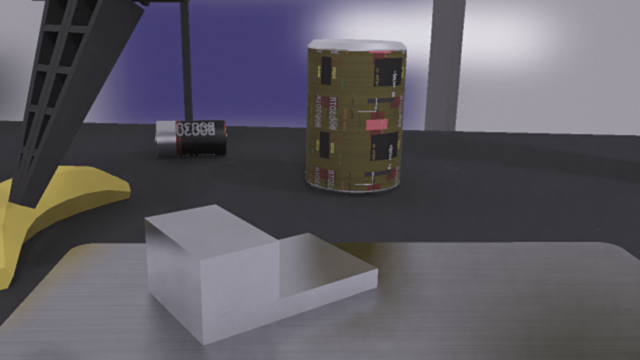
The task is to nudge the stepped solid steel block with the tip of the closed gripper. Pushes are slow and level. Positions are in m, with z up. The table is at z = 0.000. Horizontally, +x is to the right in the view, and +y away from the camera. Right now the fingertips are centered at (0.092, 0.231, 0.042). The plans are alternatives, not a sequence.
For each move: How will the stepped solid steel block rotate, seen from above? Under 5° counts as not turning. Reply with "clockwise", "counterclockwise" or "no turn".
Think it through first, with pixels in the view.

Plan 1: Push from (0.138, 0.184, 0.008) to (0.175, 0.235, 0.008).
Center of mass: (237, 268)
Path: (91, 326) to (207, 273)
Looking along the push, its line passes 0.017 m left of the center of mass.
Pushing on the left turns it clockwise.
Answer: clockwise

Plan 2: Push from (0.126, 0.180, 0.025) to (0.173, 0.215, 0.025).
Center of mass: (237, 268)
Path: (51, 292) to (195, 257)
The line of the push goes through the center of mass.
That leaves almost no lever to turn it.
Answer: no turn

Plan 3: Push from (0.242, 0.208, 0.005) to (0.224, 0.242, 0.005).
Center of mass: (237, 268)
Path: (350, 310) to (310, 276)
Looking along the push, its line passes 0.036 m right of the center of mass.
Pushing on the right turns it counterclockwise.
Answer: counterclockwise

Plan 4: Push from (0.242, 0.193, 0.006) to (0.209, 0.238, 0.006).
Center of mass: (237, 268)
Path: (352, 324) to (279, 276)
Looking along the push, its line passes 0.021 m right of the center of mass.
Pushing on the right turns it counterclockwise.
Answer: counterclockwise

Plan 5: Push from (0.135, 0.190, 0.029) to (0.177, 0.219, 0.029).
Center of mass: (237, 268)
Path: (85, 271) to (204, 245)
The line of the push goes through the center of mass.
That leaves almost no lever to turn it.
Answer: no turn

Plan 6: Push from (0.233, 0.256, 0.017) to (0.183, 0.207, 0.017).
Center of mass: (237, 268)
Path: (329, 242) to (215, 283)
Looking along the push, its line passes 0.010 m left of the center of mass.
Pushing on the left turns it clockwise.
Answer: clockwise

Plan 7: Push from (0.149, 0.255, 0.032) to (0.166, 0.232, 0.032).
Center of mass: (237, 268)
Path: (162, 212) to (186, 229)
Looking along the push, its line passes 0.017 m right of the center of mass.
Pushing on the right turns it counterclockwise.
Answer: counterclockwise

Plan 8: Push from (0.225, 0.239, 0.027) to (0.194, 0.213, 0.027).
Center of mass: (237, 268)
Path: (312, 235) to (242, 255)
Looking along the push, its line passes 0.014 m left of the center of mass.
Pushing on the left turns it clockwise.
Answer: clockwise
